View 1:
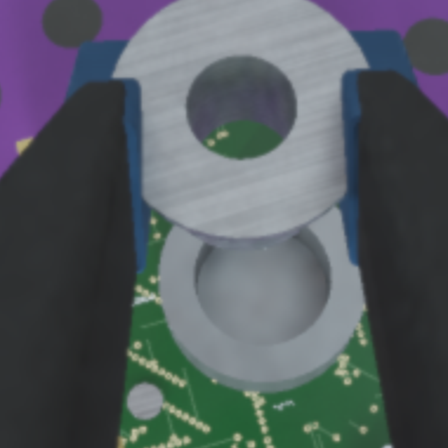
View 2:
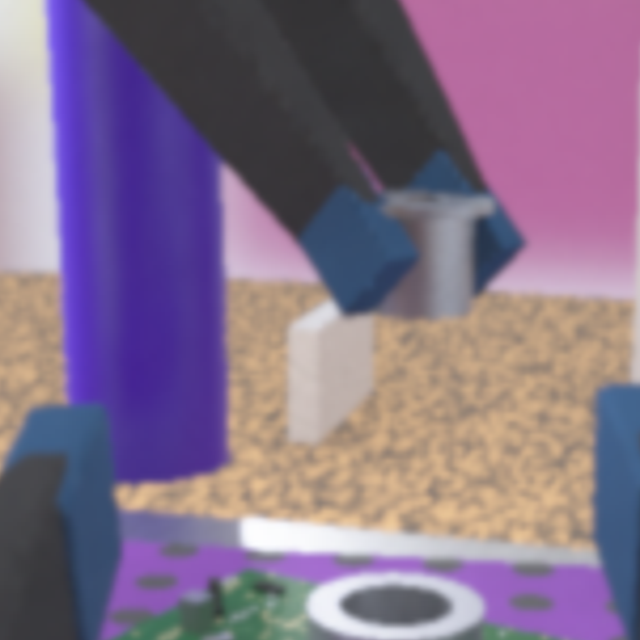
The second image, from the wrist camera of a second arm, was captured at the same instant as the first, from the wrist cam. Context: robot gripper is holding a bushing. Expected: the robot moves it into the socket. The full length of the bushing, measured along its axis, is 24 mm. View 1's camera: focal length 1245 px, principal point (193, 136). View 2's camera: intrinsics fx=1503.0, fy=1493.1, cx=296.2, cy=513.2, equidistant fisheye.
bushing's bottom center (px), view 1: (243, 166)
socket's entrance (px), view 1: (262, 276)
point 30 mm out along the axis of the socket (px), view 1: (265, 237)
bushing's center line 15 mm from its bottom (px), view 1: (242, 130)
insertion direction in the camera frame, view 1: [0.04, 0.33, 0.94]
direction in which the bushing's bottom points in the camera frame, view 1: [0.05, 0.33, 0.94]
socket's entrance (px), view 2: (395, 604)
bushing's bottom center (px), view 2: (414, 308)
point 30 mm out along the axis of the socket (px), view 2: (398, 478)
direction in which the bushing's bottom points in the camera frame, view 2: [0.00, 0.95, 0.31]
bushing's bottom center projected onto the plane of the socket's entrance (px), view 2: (409, 601)
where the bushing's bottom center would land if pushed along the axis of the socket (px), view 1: (243, 273)

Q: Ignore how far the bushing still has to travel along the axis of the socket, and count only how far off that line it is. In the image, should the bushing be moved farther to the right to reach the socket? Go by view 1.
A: Yes

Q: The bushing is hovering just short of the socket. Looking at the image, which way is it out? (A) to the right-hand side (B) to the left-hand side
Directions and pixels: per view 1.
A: B

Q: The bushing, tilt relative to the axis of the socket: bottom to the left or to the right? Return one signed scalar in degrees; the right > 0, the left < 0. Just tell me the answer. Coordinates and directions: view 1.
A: 0.7
